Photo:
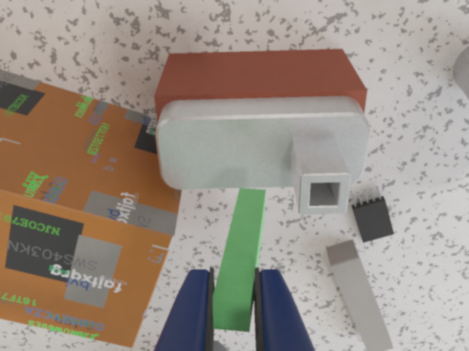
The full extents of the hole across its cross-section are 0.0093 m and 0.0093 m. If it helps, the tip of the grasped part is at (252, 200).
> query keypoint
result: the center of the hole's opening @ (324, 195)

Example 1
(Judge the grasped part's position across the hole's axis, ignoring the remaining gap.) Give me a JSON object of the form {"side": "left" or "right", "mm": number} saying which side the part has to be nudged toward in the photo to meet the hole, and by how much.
{"side": "right", "mm": 22.6}
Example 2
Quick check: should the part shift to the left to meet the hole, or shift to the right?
It should shift to the right.
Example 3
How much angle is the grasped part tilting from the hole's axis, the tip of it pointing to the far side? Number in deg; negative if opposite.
8
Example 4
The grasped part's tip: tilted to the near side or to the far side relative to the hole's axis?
far side
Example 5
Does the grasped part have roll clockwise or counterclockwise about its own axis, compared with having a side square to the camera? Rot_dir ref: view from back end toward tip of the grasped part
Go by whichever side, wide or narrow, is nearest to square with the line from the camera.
counterclockwise
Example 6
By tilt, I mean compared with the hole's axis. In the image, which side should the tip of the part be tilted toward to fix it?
Left
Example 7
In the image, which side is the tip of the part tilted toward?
Right
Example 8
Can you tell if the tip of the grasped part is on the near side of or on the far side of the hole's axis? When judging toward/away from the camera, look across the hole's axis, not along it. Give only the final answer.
near side
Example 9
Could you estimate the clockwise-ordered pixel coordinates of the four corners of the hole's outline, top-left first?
(310, 183), (339, 182), (337, 206), (309, 206)
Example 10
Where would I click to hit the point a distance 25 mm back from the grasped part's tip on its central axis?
(244, 244)
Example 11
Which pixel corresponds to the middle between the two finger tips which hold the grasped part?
(234, 286)
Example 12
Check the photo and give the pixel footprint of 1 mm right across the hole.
3.1
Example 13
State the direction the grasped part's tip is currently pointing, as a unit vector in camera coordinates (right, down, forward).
[0.12, -0.43, 0.90]
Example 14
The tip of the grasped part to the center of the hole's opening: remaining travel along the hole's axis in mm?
7.1 mm
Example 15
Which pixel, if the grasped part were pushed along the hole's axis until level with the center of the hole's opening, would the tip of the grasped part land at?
(251, 187)
